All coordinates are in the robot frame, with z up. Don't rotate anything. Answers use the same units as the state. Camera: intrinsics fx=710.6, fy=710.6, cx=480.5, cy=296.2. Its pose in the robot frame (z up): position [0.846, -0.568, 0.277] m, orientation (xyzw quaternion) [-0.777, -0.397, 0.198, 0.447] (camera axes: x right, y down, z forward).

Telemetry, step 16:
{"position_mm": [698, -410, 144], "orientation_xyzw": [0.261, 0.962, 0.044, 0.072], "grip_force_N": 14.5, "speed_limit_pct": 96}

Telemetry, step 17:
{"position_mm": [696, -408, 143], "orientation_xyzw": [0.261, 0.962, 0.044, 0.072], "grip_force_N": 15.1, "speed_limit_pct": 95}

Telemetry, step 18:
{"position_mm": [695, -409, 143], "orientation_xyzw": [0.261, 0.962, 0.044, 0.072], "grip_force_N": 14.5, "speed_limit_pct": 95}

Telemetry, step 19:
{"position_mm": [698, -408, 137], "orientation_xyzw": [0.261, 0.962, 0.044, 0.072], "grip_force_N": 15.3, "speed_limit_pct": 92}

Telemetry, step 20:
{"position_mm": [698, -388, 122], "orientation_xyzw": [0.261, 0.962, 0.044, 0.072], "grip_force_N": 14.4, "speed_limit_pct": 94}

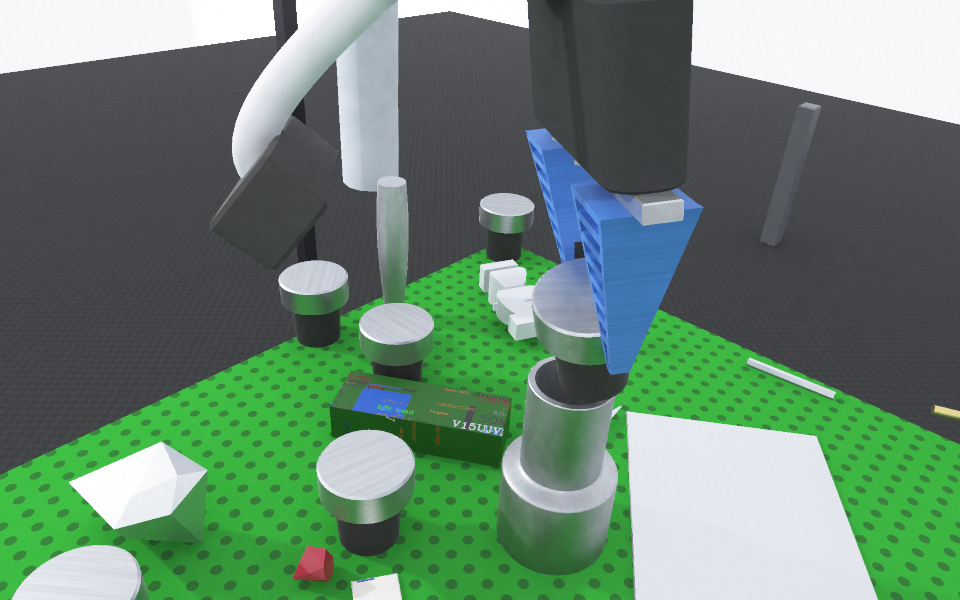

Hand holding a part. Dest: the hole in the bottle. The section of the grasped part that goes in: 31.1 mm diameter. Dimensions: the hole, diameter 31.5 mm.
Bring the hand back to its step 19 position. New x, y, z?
[698, -408, 137]
